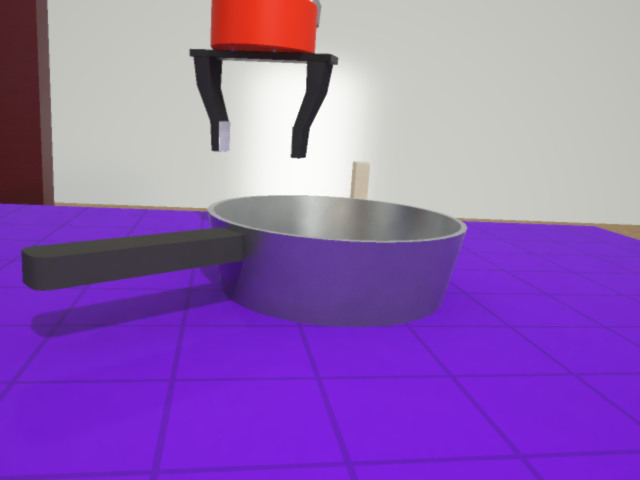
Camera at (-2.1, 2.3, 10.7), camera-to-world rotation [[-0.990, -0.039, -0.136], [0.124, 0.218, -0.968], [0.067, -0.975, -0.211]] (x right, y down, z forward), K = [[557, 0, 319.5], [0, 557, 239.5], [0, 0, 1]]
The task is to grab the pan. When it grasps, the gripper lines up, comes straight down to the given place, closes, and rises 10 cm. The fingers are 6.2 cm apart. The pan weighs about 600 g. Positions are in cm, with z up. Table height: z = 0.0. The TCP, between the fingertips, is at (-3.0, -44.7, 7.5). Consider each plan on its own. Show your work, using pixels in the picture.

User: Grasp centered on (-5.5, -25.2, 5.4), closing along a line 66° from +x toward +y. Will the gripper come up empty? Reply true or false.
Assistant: Open fingertips: (293, 237) and (329, 217)
Their height above the table: 5.4 cm
Way in: clear.
Between the pads: nothing. They close 0.5 cm short of it.
Answer: true

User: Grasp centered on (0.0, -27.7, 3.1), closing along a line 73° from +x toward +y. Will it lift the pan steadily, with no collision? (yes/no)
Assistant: Open fingertips: (181, 269) and (223, 243)
Their height above the table: 3.1 cm
Way in: a finger hits the pan at (210, 212).
Answer: no
